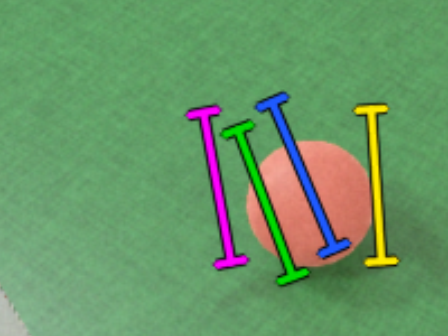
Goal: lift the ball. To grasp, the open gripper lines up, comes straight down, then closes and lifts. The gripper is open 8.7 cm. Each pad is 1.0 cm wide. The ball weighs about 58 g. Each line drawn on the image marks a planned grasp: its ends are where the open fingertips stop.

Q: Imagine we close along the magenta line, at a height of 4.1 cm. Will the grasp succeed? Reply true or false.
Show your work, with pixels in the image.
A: Open fingertips: (203, 112) and (231, 262)
Way in: clear.
Between the pads: nothing. They close 0.8 cm to the side of it.
Answer: false
